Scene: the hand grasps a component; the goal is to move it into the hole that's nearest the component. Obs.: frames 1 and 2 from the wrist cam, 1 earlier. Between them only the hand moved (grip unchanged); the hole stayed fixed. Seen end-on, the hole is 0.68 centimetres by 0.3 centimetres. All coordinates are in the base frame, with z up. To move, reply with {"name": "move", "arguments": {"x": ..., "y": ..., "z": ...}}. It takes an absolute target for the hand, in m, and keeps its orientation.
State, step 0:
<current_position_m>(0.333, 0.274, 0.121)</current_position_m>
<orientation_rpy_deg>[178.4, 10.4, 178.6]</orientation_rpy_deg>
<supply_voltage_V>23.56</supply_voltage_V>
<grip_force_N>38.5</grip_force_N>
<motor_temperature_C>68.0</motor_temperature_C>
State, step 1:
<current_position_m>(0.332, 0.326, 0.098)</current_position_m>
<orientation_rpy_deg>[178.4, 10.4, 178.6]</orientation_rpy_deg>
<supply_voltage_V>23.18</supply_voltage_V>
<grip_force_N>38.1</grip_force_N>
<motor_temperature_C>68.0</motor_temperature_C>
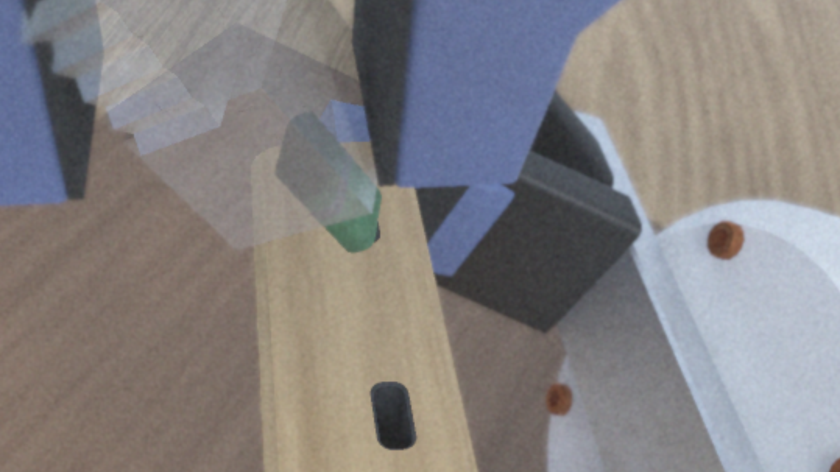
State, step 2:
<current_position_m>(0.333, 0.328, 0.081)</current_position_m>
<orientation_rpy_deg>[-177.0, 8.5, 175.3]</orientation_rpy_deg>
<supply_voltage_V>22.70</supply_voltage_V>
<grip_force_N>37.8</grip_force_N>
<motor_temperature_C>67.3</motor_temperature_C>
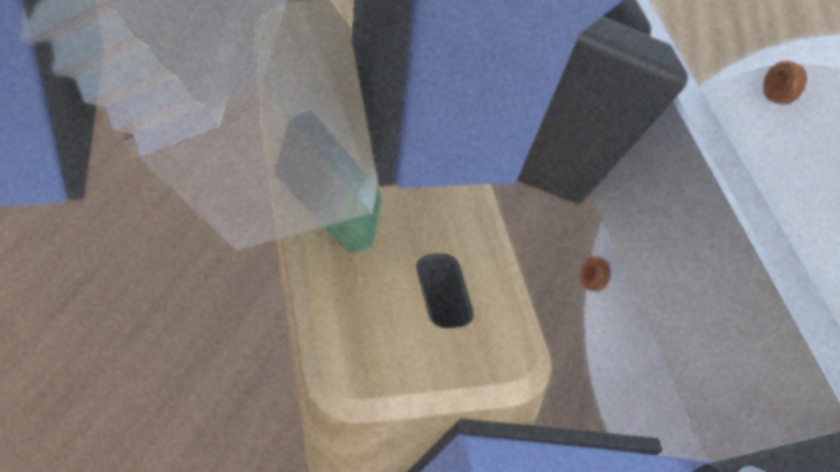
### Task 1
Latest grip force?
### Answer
37.8 N
